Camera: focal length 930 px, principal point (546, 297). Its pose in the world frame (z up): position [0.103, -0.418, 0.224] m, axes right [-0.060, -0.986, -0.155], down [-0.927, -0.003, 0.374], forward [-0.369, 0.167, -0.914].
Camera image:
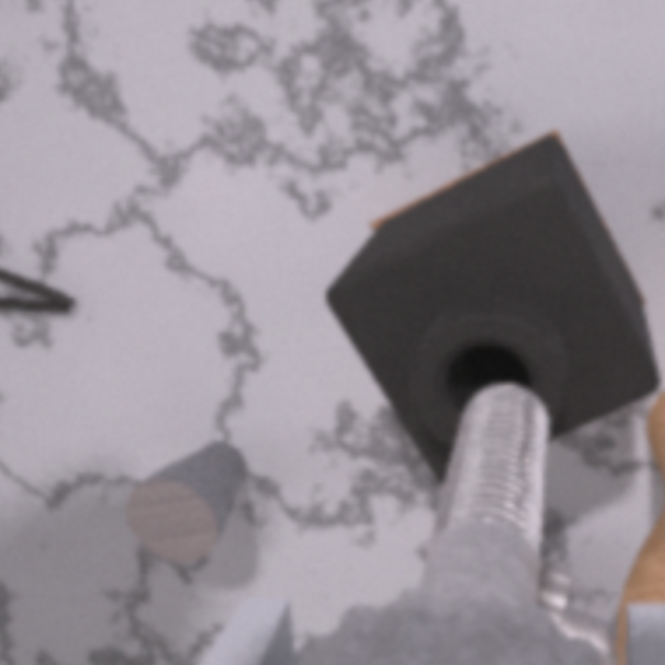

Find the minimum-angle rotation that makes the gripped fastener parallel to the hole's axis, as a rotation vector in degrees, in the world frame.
[0, 0, 0]
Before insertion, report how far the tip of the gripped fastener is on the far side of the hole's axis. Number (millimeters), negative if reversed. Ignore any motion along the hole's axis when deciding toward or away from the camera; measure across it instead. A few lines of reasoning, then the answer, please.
Tip at (506, 422), hole at (487, 388)
Gap along the axis ≈ 7.5 mm
Pushed straight in, it lands at (508, 405)
Its miss has a component of 13.0 px away from the camera
Scale that way ≈ 4.83 px/mm
Offset = 13.0 / 4.83 = 2.7 mm
Answer: 2.7
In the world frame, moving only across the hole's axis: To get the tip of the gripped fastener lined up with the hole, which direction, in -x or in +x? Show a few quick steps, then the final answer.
Move right ≈ -4.5 mm, along [-0.23, -0.97, -0.12]
Move away from the camera ≈ -2.7 mm, along [-0.97, 0.22, 0.09]
x: -4.5 × -0.23 + -2.7 × -0.97 = 3.7 mm
Answer: +x
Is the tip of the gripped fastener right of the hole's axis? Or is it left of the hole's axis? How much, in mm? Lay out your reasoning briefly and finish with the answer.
Tip at (506, 422), hole at (487, 388)
Gap along the axis ≈ 7.5 mm
Pushed straight in, it lands at (508, 405)
Its miss has a component of 23.8 px right
Scale that way ≈ 5.29 px/mm
Offset = 23.8 / 5.29 = 4.5 mm
Answer: Right, 4.5 mm
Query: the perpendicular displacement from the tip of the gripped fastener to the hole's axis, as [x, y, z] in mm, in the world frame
[3.7, 3.7, 0.3]
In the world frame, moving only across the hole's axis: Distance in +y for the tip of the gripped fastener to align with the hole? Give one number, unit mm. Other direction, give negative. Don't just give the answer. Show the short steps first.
Move right ≈ -4.5 mm, along [-0.23, -0.97, -0.12]
Move away from the camera ≈ -2.7 mm, along [-0.97, 0.22, 0.09]
y: -4.5 × -0.97 + -2.7 × 0.22 = 3.8 mm
Answer: 3.8
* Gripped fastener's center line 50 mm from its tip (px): (478, 592)
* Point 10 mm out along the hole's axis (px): (482, 411)
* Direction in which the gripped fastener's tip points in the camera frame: [0.03, -0.32, 0.95]
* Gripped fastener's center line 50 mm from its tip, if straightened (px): (480, 591)
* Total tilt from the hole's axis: 0°
